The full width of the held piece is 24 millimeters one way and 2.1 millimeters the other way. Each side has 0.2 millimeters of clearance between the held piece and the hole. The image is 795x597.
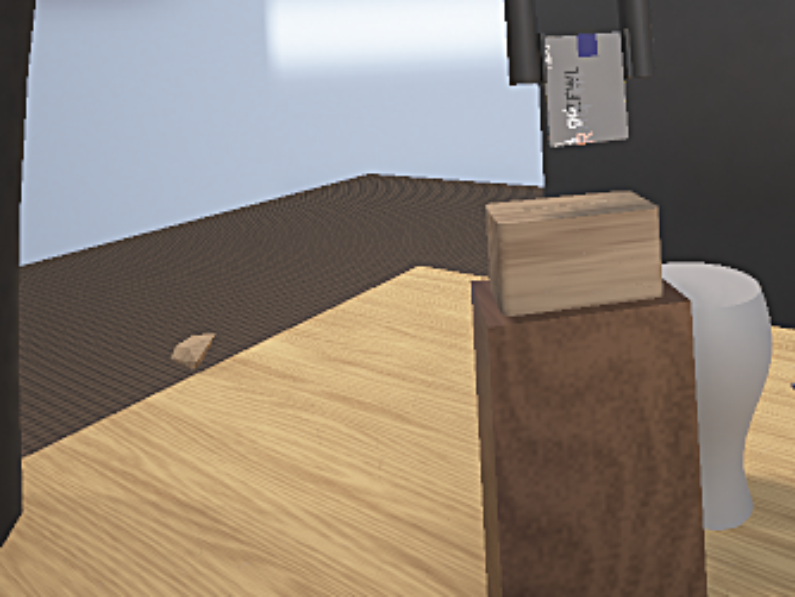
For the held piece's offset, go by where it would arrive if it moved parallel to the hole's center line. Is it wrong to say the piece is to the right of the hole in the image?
No
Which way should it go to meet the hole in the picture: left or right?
Left
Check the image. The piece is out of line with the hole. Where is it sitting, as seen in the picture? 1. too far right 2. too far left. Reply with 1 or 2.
1
